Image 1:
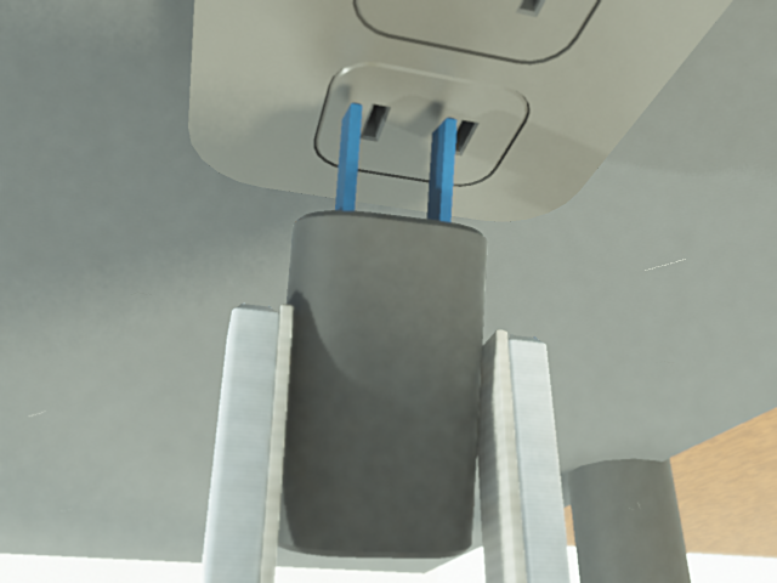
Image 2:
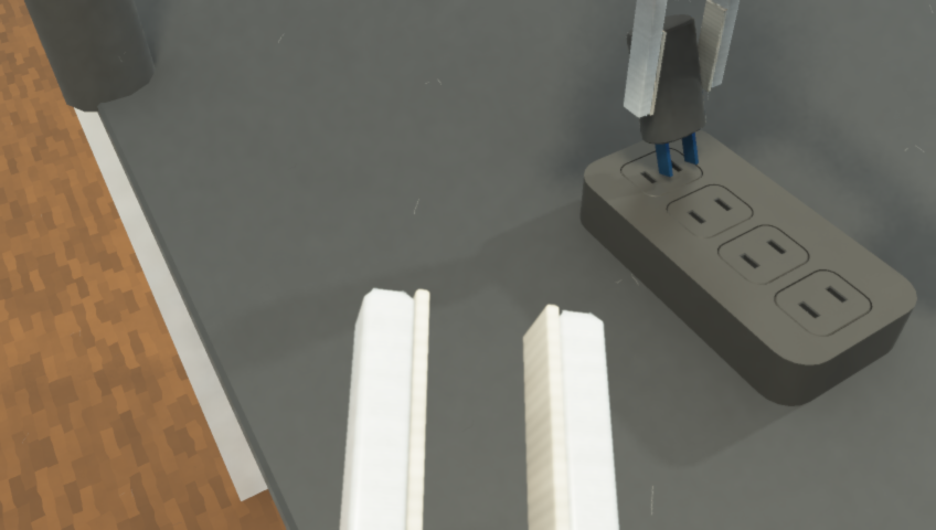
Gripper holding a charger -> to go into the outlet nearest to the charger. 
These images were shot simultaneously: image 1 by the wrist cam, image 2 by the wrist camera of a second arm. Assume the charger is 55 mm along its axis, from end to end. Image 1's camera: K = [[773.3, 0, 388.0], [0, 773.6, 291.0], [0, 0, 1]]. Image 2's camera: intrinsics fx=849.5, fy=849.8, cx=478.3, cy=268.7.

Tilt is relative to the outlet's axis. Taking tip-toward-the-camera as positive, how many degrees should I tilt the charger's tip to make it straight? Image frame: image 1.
-21 degrees

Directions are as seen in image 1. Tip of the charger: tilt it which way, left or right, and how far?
5° to the left

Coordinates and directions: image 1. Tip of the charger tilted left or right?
Right

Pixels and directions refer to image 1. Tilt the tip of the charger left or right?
Left

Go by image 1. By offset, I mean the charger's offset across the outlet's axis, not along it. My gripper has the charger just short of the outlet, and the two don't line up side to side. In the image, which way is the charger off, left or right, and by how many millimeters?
Left, 3 mm

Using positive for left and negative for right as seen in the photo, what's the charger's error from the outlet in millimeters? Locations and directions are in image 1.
+3 mm

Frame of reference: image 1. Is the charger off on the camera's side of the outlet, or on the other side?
the camera's side

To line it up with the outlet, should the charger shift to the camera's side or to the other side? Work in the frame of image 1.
the other side
